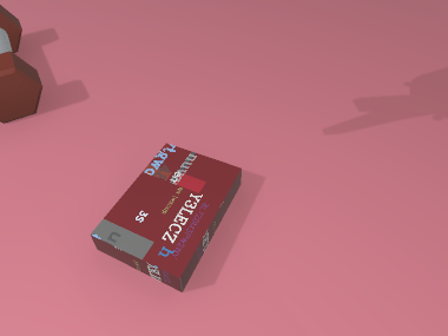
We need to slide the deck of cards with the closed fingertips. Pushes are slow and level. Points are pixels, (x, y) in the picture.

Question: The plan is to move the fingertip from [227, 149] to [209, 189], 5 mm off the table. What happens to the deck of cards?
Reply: It slides, and turns clockwise by about 5° (seen from above).
